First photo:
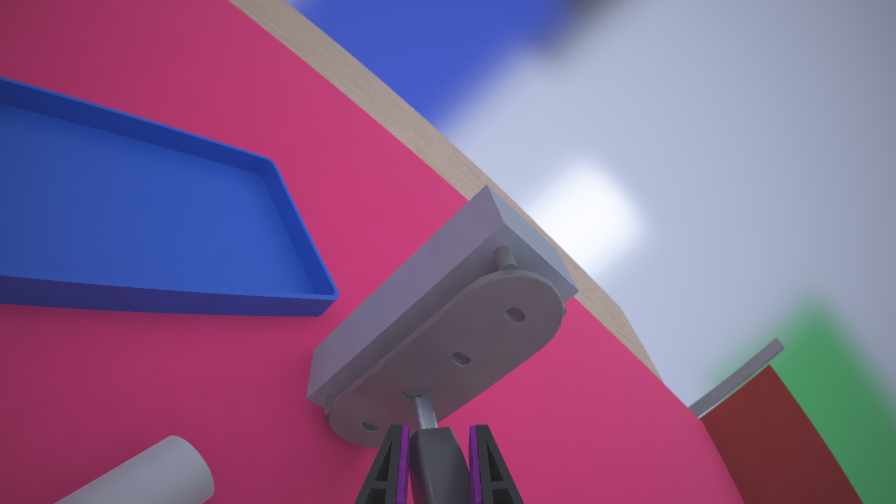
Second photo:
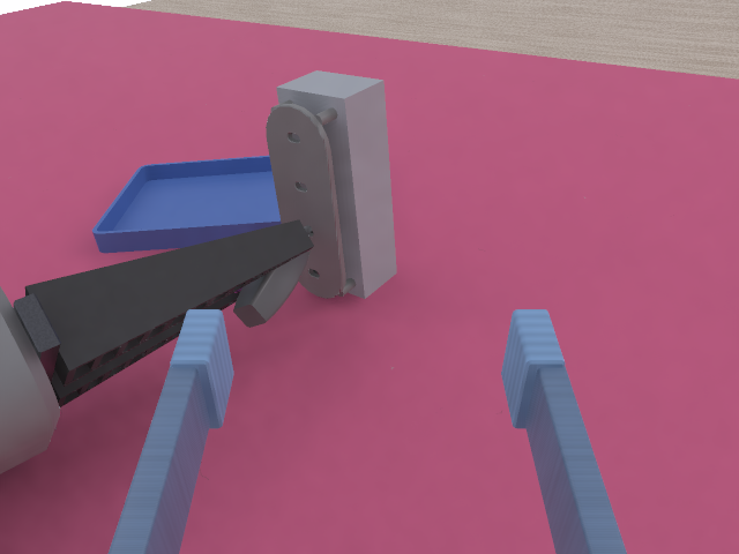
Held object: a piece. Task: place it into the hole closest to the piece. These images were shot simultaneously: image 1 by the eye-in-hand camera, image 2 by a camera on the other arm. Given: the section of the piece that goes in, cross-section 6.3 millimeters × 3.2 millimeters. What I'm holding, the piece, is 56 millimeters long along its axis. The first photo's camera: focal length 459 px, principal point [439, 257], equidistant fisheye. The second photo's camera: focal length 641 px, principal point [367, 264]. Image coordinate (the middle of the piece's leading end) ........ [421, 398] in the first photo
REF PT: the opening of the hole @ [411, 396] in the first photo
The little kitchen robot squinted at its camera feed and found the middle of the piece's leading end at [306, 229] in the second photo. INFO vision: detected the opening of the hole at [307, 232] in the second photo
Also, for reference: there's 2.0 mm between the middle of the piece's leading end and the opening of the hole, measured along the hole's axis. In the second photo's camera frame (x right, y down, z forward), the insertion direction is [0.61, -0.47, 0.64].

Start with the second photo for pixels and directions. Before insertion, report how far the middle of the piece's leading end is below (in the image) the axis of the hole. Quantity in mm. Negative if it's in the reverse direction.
-1.4
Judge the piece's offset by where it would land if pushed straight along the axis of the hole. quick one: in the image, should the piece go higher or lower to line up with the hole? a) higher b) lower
b
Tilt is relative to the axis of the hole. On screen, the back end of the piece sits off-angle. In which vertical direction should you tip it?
Up
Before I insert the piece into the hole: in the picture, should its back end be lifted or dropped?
Lifted
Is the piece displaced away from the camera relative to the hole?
No
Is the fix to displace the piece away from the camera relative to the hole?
Yes
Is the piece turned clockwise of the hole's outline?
No.
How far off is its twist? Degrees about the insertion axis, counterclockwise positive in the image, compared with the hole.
+26.7
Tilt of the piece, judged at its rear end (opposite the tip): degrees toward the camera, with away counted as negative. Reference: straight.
9.5°
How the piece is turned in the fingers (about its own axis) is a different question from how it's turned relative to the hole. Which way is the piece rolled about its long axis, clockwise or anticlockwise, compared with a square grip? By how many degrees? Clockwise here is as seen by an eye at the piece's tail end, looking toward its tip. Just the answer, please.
20.2 degrees clockwise
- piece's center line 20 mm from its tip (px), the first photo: [434, 456]
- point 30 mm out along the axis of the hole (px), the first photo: [417, 474]
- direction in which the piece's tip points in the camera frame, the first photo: [-0.21, -0.77, 0.61]
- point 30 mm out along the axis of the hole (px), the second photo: [260, 262]
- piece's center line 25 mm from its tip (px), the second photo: [283, 265]
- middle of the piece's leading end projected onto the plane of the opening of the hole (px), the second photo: [309, 227]
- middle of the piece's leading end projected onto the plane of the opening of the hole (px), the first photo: [421, 393]
